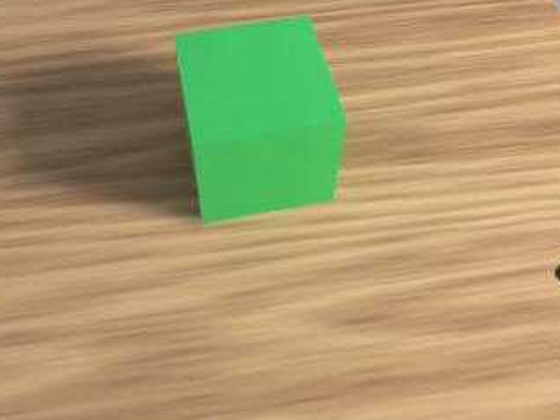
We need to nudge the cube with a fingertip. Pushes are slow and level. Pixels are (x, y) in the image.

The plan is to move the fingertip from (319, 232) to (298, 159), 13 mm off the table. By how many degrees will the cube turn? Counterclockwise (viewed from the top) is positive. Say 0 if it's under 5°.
26
